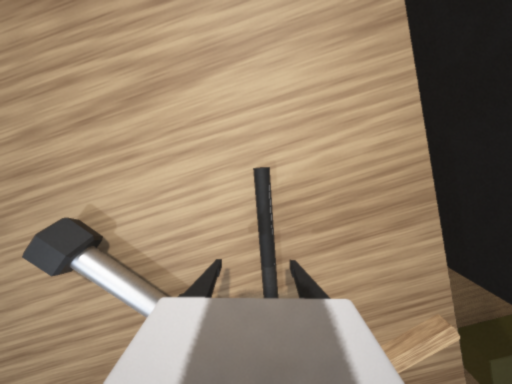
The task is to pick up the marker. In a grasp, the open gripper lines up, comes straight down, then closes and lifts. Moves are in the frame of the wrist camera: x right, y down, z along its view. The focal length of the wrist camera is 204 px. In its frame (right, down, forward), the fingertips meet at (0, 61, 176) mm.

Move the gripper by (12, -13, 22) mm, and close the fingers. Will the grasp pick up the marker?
No.
